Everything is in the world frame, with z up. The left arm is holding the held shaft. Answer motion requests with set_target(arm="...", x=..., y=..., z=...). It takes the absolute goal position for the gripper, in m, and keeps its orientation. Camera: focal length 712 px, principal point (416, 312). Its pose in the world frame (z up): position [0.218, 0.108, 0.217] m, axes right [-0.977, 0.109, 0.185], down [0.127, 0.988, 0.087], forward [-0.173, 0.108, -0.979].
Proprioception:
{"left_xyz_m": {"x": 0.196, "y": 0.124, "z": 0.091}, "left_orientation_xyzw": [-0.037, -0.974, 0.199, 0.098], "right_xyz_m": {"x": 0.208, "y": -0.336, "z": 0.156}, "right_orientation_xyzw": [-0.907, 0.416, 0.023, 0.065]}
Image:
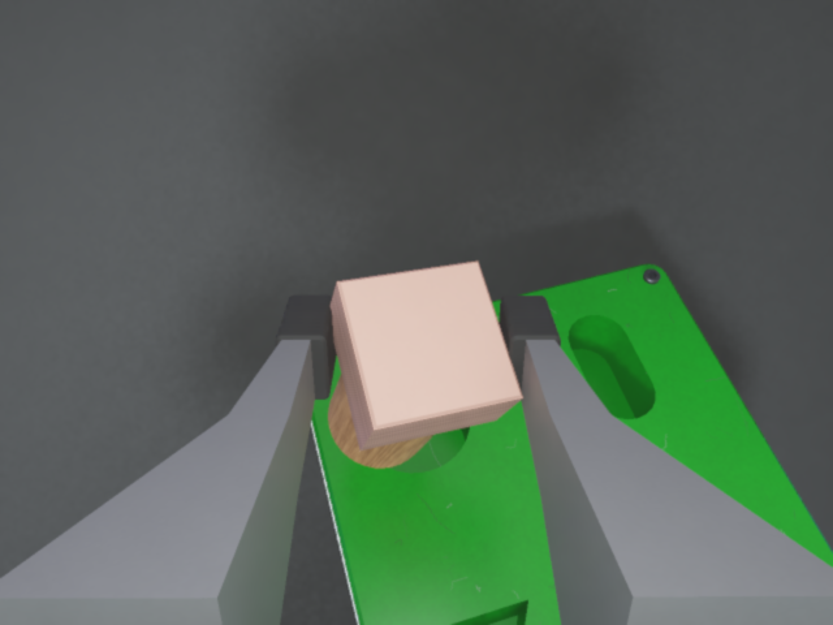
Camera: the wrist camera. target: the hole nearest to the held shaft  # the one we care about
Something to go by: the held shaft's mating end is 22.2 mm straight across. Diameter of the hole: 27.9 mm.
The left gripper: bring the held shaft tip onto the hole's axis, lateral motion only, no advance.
set_target(arm="left", x=0.187, y=0.119, z=0.088)
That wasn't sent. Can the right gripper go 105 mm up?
set_target(arm="right", x=0.208, y=-0.336, z=0.261)
